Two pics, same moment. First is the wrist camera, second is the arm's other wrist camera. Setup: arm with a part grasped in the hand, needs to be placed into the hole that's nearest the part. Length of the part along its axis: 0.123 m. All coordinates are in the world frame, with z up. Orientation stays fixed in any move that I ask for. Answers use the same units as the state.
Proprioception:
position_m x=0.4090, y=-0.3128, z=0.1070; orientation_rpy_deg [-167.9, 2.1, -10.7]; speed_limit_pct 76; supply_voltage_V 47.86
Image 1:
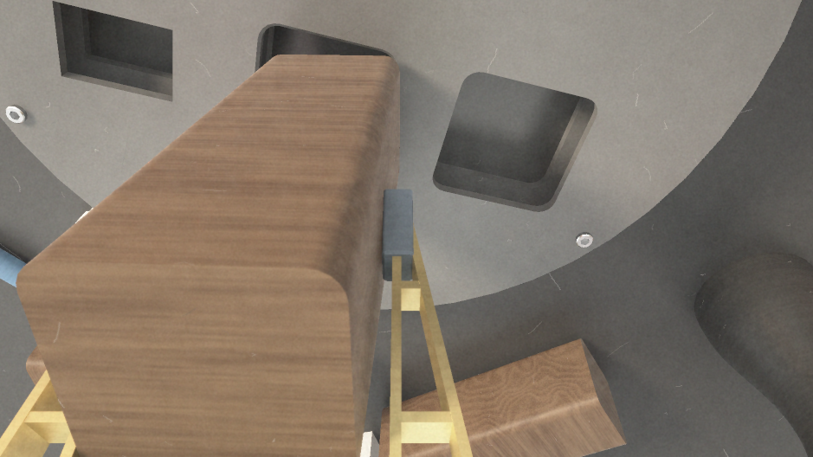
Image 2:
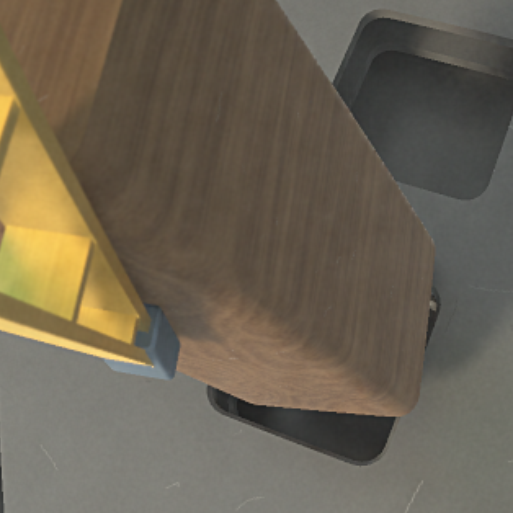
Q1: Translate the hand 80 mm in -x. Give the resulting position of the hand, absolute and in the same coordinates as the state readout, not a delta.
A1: x=0.3290, y=-0.3128, z=0.1070
